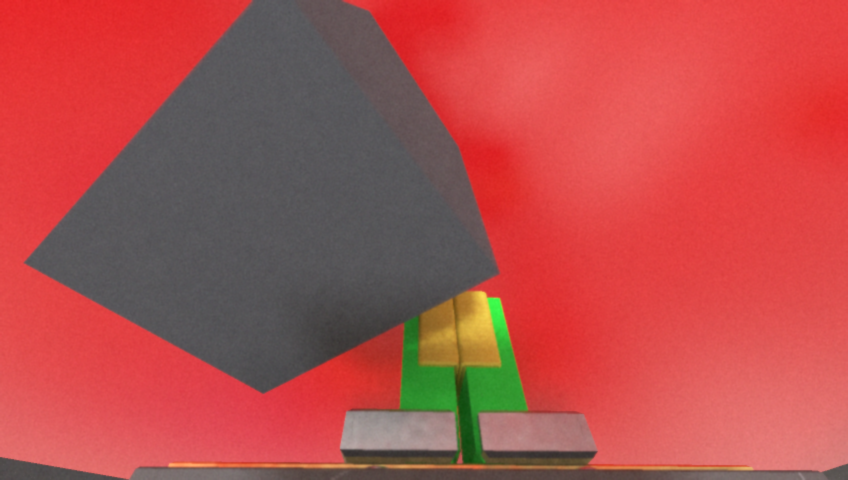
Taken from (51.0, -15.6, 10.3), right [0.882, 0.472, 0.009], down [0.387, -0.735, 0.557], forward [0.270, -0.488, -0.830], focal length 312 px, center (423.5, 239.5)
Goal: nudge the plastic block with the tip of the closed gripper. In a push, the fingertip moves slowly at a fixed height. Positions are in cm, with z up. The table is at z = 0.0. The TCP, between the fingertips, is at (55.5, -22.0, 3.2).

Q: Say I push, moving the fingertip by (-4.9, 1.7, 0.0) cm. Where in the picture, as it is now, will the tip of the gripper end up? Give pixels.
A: (319, 212)

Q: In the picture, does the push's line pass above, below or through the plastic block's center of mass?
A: Below it

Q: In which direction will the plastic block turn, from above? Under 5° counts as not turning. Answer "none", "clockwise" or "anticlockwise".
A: clockwise

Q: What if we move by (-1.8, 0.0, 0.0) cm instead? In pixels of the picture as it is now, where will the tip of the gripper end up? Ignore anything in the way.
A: (398, 295)

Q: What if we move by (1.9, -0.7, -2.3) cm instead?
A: (476, 298)

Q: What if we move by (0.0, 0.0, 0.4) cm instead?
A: (450, 322)
